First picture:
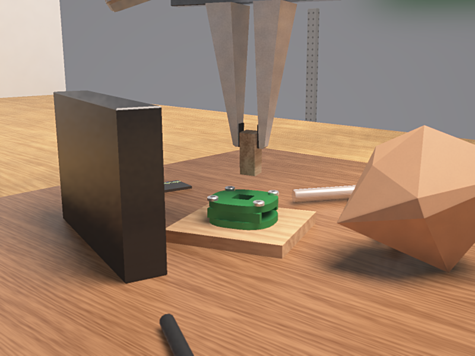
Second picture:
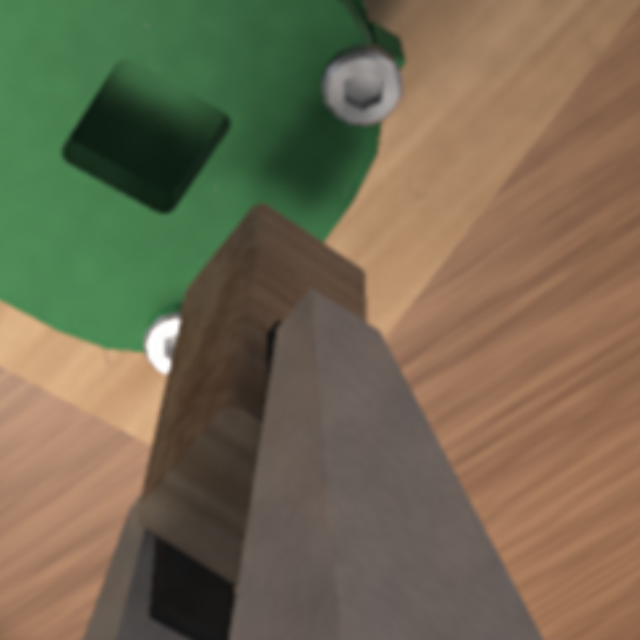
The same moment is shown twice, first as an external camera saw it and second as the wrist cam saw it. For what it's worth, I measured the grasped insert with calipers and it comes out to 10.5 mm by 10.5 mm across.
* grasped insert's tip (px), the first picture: (250, 173)
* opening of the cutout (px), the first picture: (243, 196)
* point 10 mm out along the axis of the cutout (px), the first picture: (243, 180)
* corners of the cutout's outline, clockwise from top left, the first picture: (230, 198), (238, 193), (255, 195), (248, 200)
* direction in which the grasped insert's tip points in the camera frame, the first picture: [0.01, 0.96, 0.29]
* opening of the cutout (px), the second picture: (145, 138)
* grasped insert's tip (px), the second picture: (274, 285)
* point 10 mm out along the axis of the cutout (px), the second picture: (135, 196)
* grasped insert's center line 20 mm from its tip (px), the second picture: (256, 450)
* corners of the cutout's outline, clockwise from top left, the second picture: (121, 53), (236, 119), (168, 219), (55, 156)
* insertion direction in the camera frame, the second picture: [0.02, -0.32, 0.95]
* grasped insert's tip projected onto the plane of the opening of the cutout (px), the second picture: (274, 209)
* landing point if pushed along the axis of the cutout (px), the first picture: (250, 192)
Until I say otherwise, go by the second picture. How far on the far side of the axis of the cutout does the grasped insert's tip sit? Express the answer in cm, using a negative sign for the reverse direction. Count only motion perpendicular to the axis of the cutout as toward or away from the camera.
0.57
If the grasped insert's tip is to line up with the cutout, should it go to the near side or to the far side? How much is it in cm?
near side, 0.57 cm
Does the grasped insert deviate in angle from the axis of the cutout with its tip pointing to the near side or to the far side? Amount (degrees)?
far side, 1°
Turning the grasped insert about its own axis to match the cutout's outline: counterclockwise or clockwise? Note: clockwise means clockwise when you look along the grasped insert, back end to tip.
counterclockwise
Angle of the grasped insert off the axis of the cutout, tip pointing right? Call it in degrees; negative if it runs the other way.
4
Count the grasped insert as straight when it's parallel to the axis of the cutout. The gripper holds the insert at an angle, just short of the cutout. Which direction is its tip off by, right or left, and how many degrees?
Right, 4 degrees
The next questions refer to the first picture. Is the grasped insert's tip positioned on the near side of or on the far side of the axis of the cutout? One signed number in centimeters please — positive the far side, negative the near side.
1.17
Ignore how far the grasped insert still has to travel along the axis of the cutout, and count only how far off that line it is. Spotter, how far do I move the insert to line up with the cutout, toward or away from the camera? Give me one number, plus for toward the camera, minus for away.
+11.7 mm
